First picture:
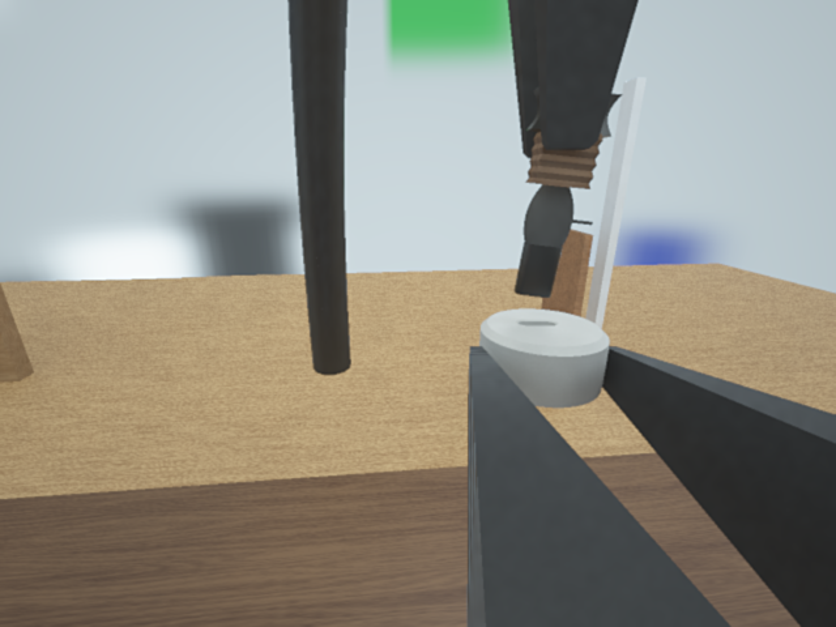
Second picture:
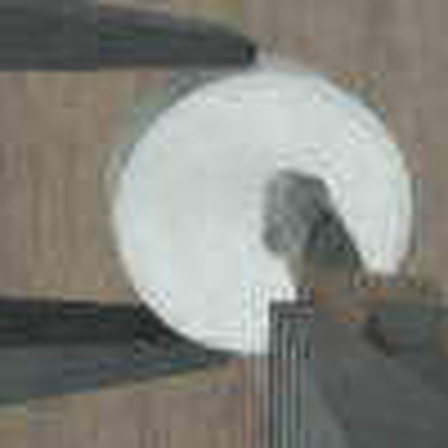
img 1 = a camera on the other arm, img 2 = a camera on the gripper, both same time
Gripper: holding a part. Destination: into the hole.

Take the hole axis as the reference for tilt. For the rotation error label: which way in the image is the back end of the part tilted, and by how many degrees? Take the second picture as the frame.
Left, 2°
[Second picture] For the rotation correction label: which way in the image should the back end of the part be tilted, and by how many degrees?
Right, 2°
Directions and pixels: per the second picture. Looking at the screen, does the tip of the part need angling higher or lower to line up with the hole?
Lower
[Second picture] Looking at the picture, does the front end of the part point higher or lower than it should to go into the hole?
higher
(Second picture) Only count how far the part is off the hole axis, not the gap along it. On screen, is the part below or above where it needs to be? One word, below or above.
above
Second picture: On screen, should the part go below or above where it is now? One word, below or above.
below
